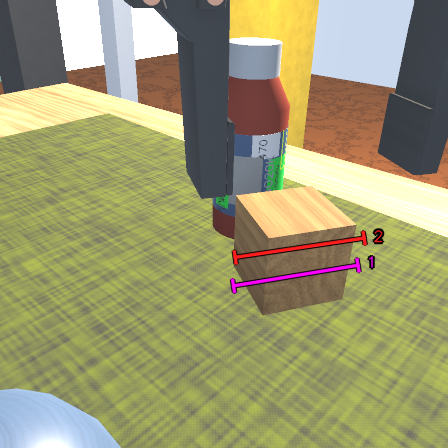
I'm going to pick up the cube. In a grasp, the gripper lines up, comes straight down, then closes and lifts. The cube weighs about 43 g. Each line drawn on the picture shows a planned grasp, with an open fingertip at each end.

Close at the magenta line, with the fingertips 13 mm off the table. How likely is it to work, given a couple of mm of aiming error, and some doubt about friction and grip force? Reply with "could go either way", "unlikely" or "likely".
likely
